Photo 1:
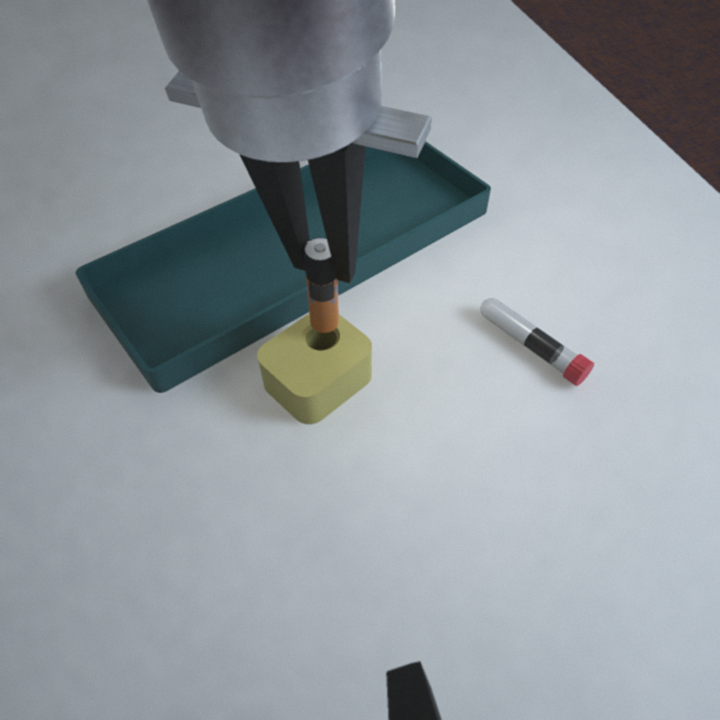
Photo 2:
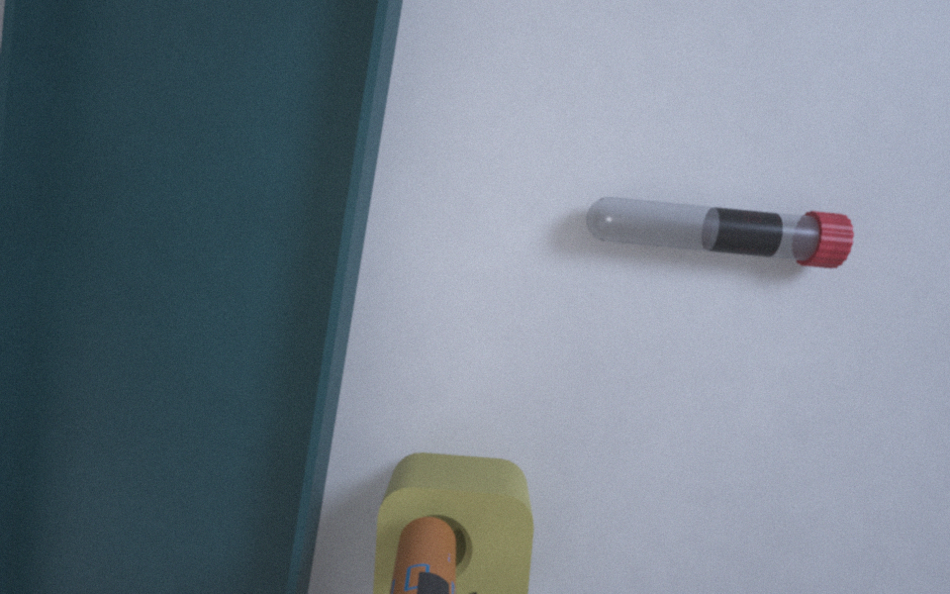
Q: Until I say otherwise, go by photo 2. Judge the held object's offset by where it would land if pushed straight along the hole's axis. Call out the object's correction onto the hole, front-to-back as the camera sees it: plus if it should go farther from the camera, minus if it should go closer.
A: +4 mm
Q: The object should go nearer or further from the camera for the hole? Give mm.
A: Further, 4 mm.
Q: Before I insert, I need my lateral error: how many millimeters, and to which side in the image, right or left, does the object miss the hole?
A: 2 mm, left
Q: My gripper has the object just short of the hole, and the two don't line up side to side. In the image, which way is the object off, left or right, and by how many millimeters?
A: Left, 2 mm
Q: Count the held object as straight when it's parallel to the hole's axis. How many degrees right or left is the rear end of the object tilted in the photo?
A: 3° right.
